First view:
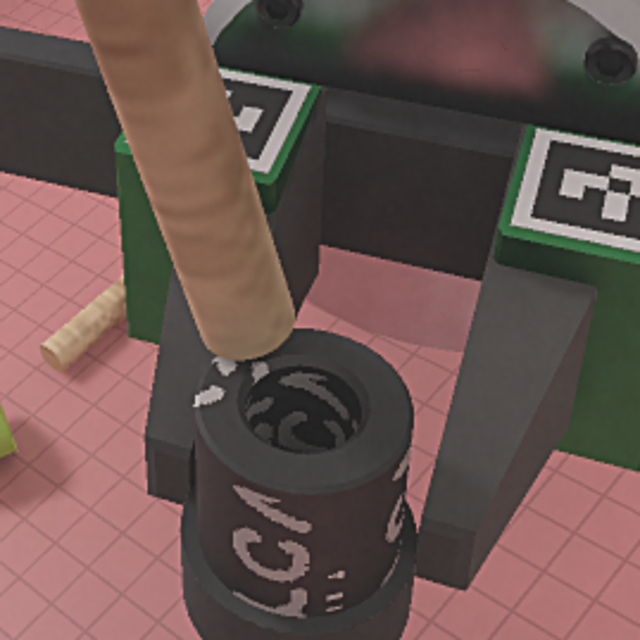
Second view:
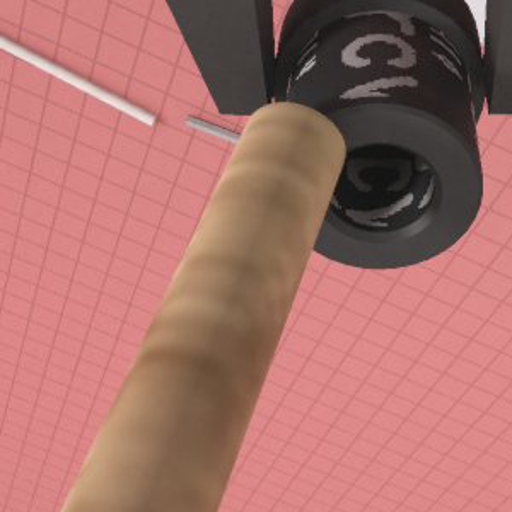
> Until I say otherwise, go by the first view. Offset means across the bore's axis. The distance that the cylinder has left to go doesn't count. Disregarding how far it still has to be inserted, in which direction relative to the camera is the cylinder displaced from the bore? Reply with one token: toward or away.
away

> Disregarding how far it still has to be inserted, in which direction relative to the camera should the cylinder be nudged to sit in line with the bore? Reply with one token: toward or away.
toward

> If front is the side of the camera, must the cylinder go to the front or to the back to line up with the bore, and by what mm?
To the front, 7.5 mm.

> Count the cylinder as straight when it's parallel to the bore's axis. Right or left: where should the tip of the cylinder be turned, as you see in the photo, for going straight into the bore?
left

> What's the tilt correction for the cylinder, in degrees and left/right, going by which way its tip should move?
13.6° left

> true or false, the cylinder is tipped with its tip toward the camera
false

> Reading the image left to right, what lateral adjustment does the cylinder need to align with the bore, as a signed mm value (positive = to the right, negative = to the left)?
+4.7 mm
